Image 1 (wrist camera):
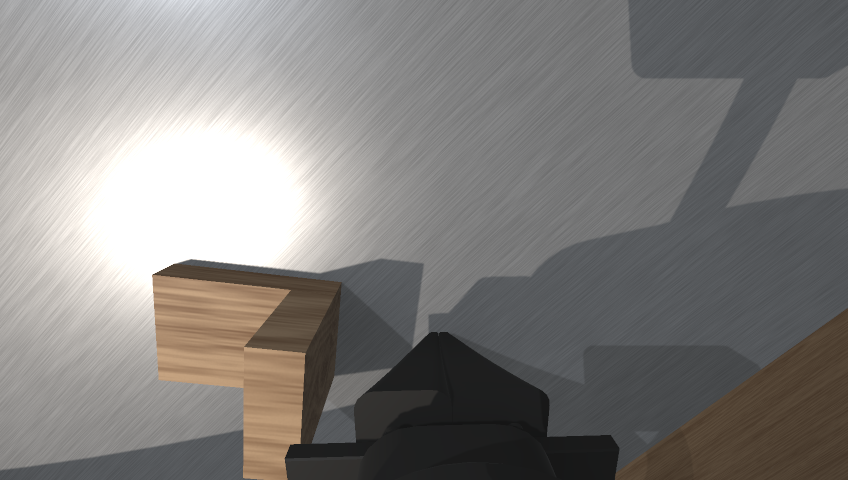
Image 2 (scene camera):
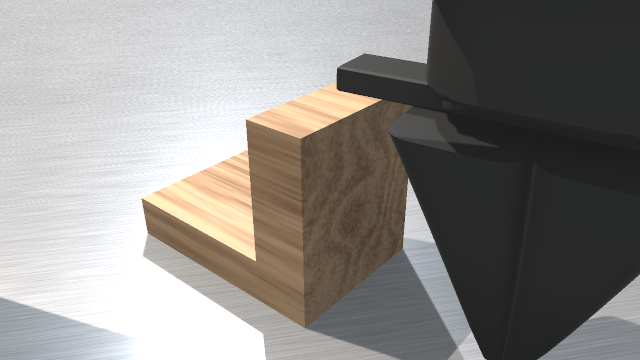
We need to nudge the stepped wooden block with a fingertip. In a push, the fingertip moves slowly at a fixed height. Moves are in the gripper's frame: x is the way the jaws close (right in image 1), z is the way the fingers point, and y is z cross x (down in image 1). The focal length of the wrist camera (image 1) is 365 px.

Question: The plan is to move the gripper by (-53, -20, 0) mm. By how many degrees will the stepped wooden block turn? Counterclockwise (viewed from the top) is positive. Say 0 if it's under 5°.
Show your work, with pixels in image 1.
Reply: The push goes from (438, 346) to (320, 308).
In image 1, it goes mostly left.
The center of mass is at (268, 348). Projected to the push's height, it's at (281, 329).
The push's line passes above the center of mass.
Pushing left, above the center of mass, turns it counterclockwise.
Answer: 8
